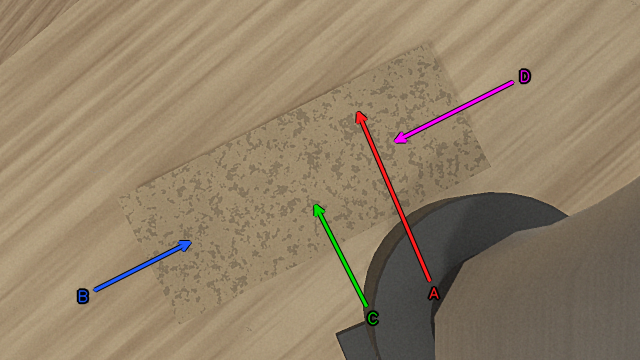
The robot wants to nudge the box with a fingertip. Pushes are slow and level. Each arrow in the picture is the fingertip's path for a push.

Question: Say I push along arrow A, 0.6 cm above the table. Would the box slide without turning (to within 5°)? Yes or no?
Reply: No
